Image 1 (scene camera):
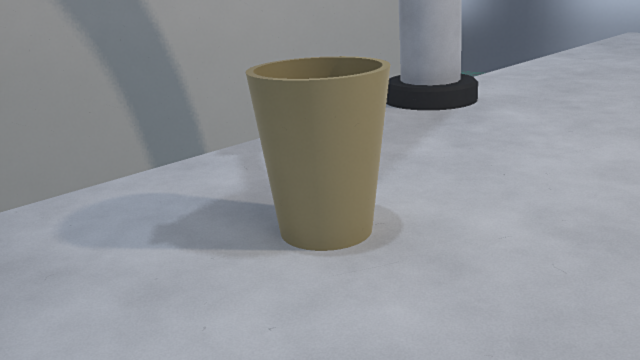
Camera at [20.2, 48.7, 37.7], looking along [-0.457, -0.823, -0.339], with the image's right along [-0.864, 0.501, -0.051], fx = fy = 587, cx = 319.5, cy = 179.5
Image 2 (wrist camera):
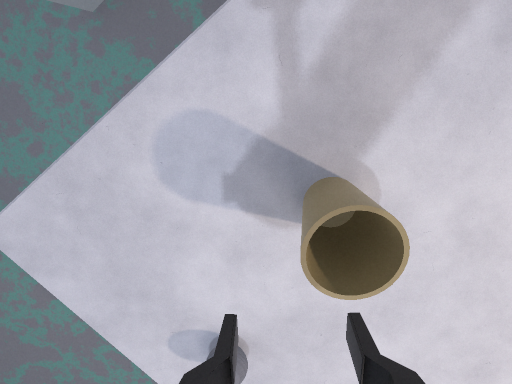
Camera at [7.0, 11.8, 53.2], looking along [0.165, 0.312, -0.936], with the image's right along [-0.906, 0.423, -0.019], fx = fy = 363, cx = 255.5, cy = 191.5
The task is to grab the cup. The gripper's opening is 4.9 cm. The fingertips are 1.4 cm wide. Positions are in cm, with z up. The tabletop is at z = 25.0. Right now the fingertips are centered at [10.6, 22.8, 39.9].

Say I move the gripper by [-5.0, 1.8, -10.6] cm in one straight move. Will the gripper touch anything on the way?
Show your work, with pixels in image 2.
Path of the gripper's tip: [291, 326] to [354, 218]
Height above the table: 14.9 cm to 4.3 cm
After 7.8 cm, a finger hits the cup at [300, 254].
Answer: Yes
